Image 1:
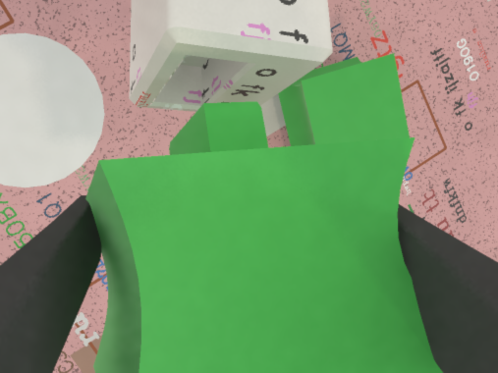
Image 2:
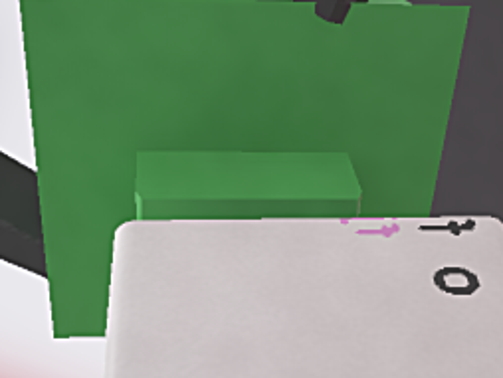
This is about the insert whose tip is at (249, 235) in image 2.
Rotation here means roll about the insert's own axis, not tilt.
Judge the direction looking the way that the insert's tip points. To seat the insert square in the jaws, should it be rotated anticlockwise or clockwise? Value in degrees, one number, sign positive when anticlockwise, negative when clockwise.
17
